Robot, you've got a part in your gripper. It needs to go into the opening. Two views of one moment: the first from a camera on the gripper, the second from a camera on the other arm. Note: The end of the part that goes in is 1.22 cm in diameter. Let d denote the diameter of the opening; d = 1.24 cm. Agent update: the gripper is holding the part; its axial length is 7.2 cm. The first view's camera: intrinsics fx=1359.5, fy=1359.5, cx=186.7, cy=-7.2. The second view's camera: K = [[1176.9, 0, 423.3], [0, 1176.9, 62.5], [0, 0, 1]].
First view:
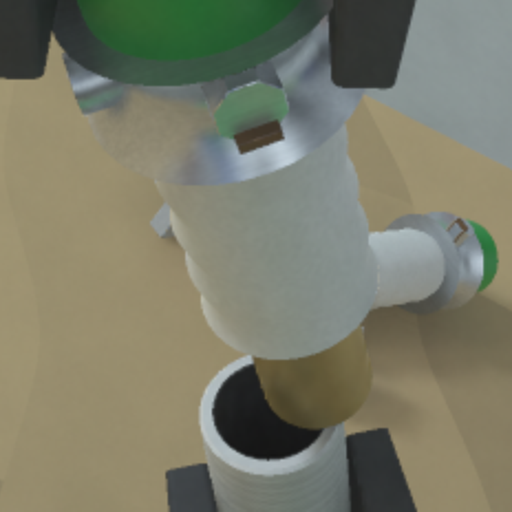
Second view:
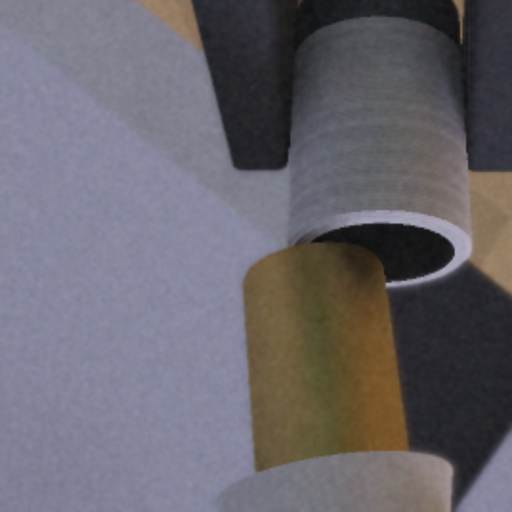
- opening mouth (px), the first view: (270, 408)
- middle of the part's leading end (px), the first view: (318, 382)
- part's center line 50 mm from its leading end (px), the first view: (222, 61)
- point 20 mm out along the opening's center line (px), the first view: (254, 290)
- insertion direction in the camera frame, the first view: [0.12, 0.78, 0.61]
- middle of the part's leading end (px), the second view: (312, 272)
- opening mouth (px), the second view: (379, 254)
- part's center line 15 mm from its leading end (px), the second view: (330, 446)
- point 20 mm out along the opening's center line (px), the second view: (382, 498)
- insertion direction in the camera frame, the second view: [-0.03, -0.85, 0.53]
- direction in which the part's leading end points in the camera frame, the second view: [-0.15, -0.82, 0.55]
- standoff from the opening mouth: 0.9 mm
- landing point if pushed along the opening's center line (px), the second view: (312, 262)
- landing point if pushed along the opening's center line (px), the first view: (318, 386)

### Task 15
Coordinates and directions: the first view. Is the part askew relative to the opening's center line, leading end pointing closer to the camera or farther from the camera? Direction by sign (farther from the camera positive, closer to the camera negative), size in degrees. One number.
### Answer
2

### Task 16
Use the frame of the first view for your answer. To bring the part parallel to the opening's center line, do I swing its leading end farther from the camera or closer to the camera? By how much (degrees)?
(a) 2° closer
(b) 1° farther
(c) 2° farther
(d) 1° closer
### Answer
a

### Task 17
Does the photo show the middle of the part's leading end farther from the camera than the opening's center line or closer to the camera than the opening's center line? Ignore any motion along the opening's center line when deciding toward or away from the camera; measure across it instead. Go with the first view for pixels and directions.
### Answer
farther

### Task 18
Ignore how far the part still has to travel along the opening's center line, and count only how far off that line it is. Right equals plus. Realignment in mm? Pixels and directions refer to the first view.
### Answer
-5.6 mm
